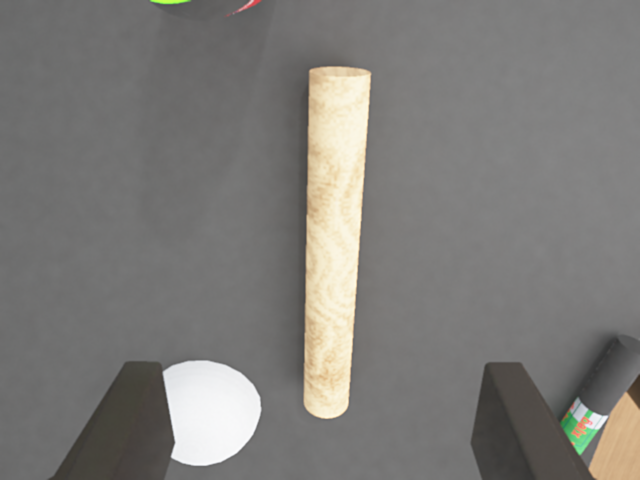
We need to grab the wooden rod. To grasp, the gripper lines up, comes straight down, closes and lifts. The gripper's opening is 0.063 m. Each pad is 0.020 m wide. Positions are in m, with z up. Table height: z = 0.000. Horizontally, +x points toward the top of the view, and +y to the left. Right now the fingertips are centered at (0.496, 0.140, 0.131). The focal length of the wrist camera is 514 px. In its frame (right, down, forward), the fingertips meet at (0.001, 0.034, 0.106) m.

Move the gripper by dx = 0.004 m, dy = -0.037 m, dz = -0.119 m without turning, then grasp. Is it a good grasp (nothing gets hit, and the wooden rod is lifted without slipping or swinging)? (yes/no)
no

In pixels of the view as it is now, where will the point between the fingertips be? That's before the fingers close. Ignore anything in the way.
(412, 181)
